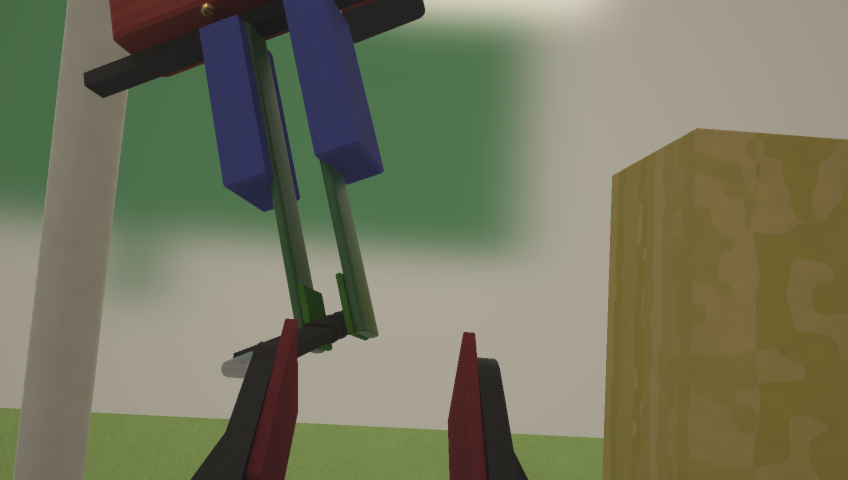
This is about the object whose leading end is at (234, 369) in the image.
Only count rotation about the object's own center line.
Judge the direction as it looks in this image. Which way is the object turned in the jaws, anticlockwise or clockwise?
Clockwise
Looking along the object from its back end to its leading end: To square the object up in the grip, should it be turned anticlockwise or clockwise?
Clockwise
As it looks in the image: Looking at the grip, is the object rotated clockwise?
Yes
